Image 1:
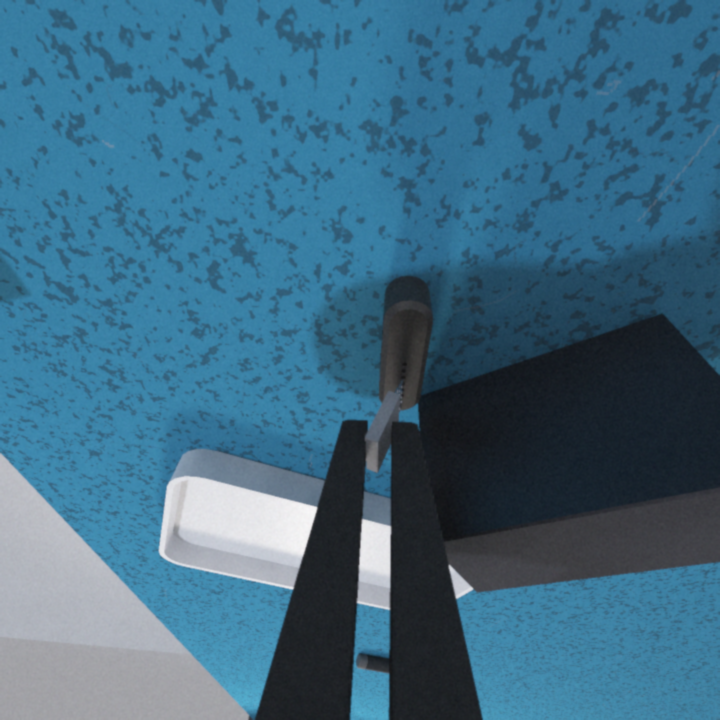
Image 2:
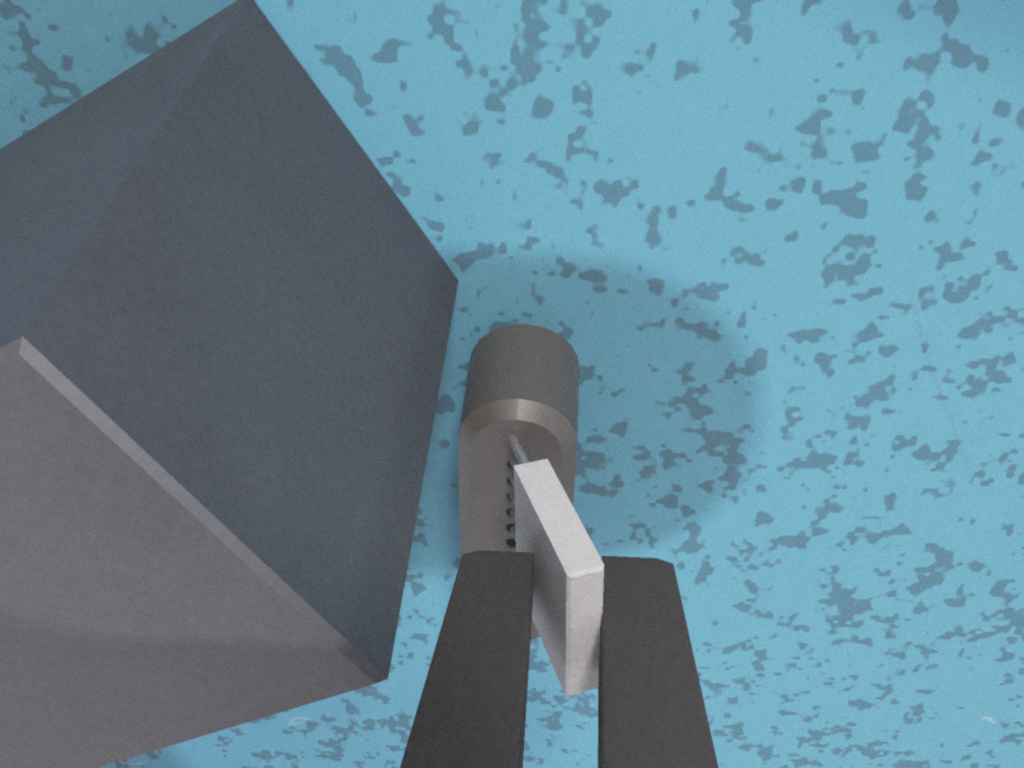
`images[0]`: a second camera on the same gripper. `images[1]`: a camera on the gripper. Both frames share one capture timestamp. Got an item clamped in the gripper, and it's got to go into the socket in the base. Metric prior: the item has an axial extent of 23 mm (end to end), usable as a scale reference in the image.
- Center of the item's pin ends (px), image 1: (401, 393)
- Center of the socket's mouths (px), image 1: (402, 380)
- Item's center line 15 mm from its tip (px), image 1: (382, 433)
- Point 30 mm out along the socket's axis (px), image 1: (405, 469)
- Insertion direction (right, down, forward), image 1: [0.07, -0.66, 0.75]
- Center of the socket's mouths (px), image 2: (512, 505)
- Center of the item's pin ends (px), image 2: (513, 485)
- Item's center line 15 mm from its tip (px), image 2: (557, 578)
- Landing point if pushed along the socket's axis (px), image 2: (513, 478)
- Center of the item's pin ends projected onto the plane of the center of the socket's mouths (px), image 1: (401, 391)
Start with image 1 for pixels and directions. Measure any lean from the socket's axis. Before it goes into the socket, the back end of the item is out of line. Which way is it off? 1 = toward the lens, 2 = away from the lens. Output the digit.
2
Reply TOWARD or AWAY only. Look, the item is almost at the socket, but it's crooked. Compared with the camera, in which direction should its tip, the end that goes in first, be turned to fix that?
AWAY
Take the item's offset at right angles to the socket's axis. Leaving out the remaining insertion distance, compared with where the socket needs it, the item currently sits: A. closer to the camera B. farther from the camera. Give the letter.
B
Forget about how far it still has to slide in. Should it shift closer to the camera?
Yes
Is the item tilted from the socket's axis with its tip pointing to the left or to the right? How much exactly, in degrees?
21° right
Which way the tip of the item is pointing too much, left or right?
It points too much to the right.
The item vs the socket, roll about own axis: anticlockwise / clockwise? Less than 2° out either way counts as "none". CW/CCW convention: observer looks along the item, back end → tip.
none
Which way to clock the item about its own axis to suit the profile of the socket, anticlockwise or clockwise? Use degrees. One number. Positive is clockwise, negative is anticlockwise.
+1
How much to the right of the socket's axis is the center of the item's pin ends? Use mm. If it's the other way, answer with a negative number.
-0.5
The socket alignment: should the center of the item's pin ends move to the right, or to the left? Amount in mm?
0.5 mm right
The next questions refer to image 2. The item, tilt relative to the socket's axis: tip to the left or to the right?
Left
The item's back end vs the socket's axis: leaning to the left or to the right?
Right
